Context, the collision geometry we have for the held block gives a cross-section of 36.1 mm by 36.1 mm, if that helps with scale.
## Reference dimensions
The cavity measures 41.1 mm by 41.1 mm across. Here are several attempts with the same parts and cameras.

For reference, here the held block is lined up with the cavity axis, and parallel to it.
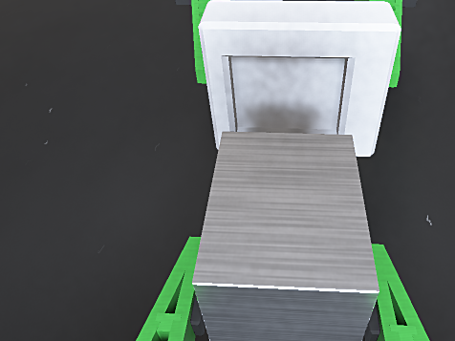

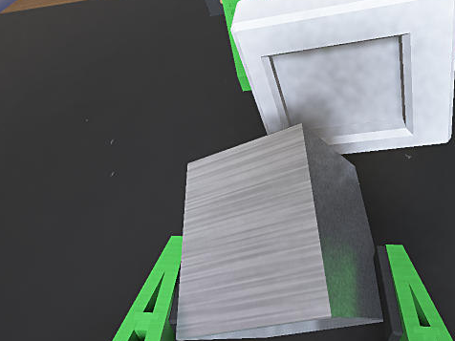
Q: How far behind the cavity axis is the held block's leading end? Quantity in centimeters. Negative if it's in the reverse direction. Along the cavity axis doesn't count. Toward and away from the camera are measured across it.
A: 0.4
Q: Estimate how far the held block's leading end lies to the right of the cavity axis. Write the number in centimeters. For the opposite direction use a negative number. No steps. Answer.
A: -2.2
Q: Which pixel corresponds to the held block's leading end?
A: [275, 164]
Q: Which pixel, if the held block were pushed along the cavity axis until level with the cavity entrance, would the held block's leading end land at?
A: [278, 109]

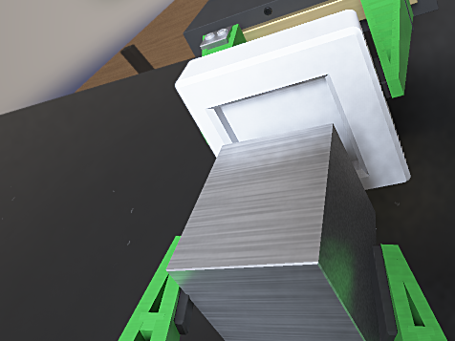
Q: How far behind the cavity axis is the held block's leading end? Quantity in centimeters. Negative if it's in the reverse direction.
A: -0.2
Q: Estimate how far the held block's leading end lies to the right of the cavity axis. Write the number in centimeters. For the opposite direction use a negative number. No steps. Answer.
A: 0.4
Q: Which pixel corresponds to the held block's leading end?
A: [298, 177]
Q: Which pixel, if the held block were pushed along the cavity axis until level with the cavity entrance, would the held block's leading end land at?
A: [300, 139]

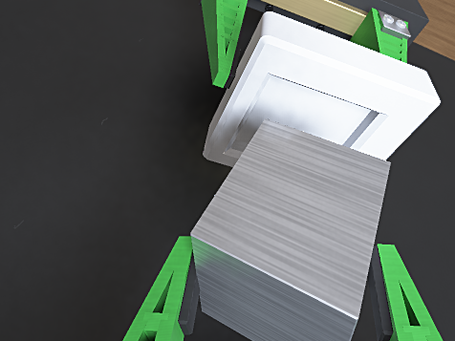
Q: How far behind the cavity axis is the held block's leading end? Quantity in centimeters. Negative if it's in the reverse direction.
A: -0.6
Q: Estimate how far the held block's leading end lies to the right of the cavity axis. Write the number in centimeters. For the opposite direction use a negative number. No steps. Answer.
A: 0.5
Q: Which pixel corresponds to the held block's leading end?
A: [318, 180]
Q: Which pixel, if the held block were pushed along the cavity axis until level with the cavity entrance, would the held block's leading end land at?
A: [314, 123]

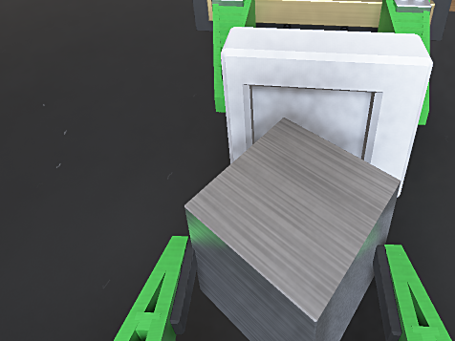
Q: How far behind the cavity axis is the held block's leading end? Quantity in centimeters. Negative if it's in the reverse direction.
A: -0.2
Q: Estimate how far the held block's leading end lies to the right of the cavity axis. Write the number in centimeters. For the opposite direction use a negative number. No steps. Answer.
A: 0.7
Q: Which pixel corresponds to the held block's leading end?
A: [332, 189]
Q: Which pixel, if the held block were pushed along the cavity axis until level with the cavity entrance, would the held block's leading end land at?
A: [329, 136]

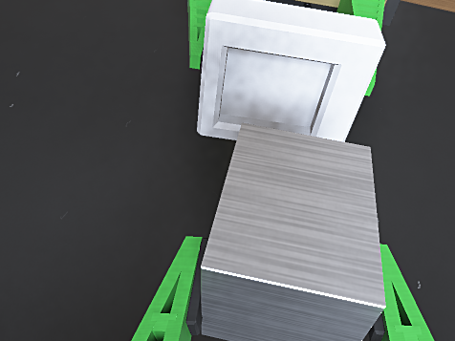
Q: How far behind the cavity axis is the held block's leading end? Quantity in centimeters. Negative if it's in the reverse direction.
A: -0.7
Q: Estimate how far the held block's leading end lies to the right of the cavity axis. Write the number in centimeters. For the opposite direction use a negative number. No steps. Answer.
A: 0.9
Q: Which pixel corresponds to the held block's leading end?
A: [296, 173]
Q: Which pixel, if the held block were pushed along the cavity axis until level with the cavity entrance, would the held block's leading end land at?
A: [295, 87]

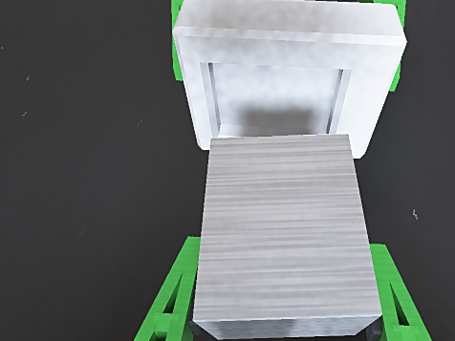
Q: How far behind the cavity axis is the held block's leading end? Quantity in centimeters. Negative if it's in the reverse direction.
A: 0.0
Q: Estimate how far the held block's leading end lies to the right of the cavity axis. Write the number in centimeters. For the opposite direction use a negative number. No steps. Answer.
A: 0.3
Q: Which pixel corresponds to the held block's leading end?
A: [279, 165]
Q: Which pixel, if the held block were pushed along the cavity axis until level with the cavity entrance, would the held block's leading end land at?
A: [281, 110]

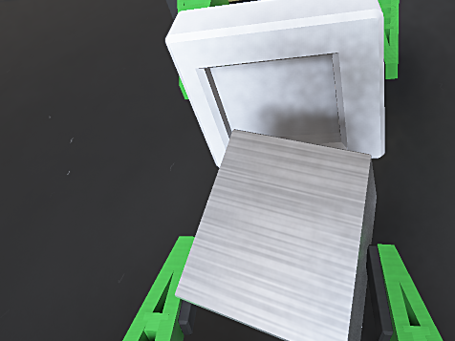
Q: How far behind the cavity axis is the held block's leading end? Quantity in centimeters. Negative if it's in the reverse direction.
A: -0.2
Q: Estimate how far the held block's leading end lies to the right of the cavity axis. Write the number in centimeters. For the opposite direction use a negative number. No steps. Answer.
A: 1.0
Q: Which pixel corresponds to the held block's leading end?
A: [309, 164]
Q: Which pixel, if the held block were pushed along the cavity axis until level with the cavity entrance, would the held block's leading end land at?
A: [307, 109]
